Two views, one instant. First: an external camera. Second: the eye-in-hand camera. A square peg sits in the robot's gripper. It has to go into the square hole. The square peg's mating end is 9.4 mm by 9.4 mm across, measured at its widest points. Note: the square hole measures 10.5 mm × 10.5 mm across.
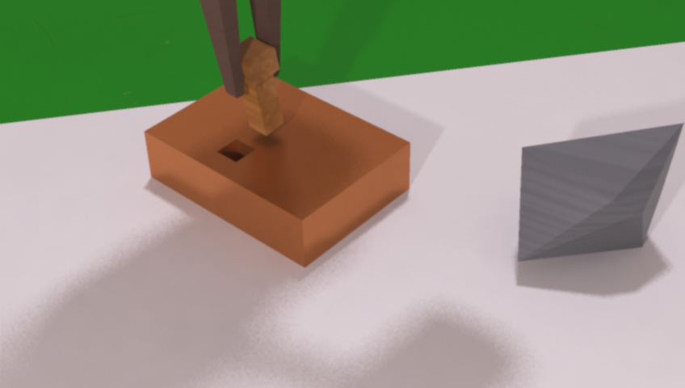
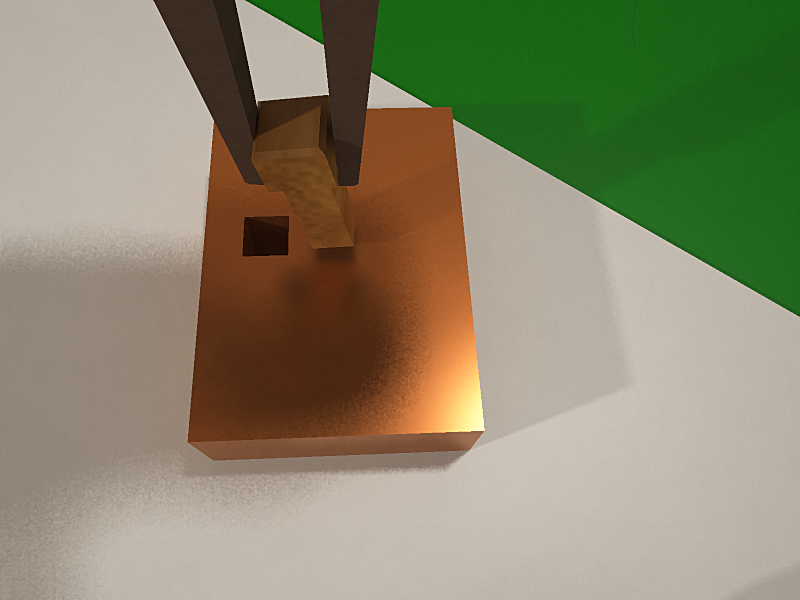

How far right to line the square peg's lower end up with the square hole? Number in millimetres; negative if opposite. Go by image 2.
-16
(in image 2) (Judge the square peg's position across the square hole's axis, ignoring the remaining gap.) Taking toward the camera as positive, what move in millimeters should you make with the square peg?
-4 mm
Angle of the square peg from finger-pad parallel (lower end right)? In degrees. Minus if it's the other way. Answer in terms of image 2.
9
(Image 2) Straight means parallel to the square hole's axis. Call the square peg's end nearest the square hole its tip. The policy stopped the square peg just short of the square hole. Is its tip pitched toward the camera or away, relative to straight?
Its tip is pitched toward the camera.
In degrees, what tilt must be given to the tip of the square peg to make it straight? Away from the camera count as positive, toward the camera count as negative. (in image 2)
+2°
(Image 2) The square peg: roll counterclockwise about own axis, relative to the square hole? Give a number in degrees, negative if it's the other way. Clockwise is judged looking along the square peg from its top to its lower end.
-3
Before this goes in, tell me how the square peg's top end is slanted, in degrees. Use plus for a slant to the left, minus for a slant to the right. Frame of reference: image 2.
+9°
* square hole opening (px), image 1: (236, 150)
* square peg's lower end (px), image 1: (266, 124)
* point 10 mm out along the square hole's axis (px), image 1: (234, 128)
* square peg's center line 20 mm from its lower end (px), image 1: (257, 84)
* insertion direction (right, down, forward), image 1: [0.02, 0.78, 0.62]
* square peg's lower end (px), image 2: (334, 229)
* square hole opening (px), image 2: (266, 235)
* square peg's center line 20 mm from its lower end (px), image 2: (312, 178)
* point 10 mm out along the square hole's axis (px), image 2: (258, 213)
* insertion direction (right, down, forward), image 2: [-0.02, 0.39, 0.92]
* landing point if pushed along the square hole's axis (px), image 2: (335, 237)
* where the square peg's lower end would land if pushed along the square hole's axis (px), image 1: (267, 132)
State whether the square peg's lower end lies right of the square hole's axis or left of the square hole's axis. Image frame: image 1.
right
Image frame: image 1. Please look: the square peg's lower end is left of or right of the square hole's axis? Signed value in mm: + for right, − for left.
12
